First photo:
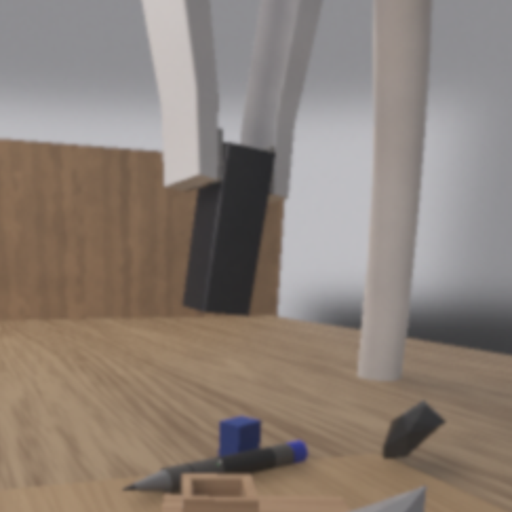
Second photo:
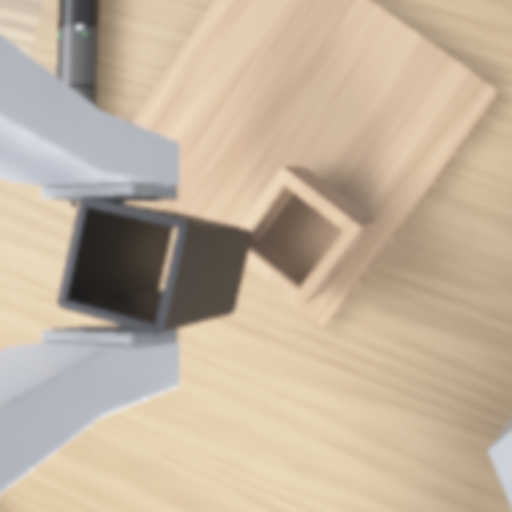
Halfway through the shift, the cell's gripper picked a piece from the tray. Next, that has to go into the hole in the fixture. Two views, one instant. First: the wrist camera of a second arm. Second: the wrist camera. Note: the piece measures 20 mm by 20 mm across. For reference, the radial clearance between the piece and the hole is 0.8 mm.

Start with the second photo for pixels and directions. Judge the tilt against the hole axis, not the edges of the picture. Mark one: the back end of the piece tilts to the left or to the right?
right
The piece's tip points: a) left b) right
a
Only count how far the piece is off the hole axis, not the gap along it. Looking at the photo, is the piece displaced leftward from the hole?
Yes
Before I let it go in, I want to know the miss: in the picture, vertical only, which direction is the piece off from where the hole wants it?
Down
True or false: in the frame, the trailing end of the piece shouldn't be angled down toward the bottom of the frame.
False
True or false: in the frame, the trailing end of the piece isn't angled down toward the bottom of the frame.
True
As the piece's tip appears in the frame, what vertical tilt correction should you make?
Tip tilted up
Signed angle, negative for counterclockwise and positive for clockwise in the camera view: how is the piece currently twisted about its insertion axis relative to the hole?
-24°
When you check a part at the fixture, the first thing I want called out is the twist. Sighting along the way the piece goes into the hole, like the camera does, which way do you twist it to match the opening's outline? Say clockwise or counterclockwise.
clockwise
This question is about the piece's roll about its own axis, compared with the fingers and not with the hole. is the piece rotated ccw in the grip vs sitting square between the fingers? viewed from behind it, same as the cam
no
